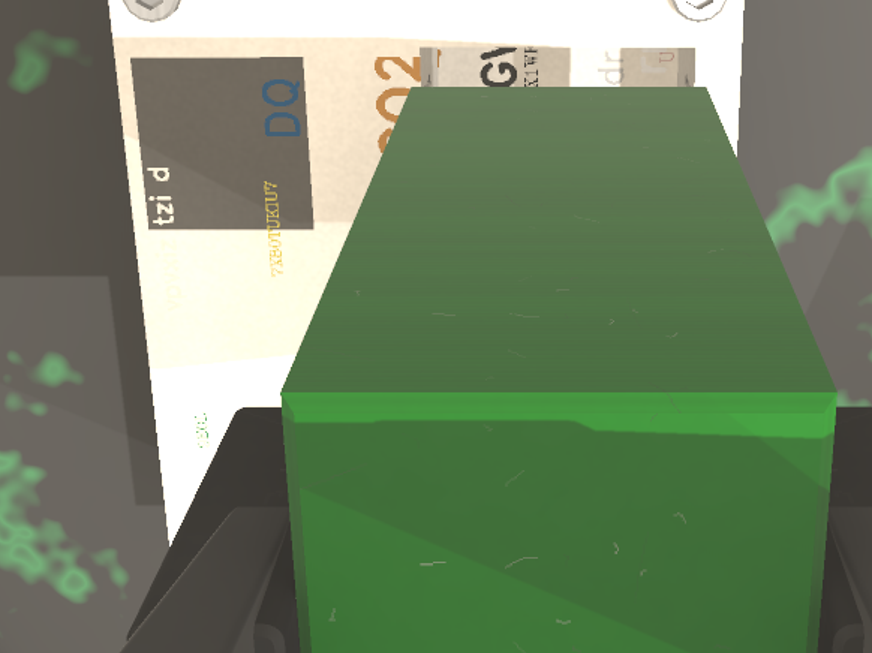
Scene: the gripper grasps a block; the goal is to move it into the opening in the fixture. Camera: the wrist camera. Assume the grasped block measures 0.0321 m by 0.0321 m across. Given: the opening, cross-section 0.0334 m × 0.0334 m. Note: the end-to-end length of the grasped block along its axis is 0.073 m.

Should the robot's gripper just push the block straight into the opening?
Yes. It's lined up and straight, so guide it straight in.
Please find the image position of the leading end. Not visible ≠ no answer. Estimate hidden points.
(558, 222)
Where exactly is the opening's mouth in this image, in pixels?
(557, 178)
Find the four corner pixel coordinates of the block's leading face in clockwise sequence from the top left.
(420, 92), (696, 92), (688, 343), (429, 343)
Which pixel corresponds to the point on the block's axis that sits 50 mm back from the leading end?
(558, 444)
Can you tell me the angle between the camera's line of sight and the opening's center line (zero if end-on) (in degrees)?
18°
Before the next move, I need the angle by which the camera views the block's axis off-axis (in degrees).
20°
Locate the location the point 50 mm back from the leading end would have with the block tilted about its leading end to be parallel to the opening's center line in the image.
(559, 442)
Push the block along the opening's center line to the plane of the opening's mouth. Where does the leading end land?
(558, 179)
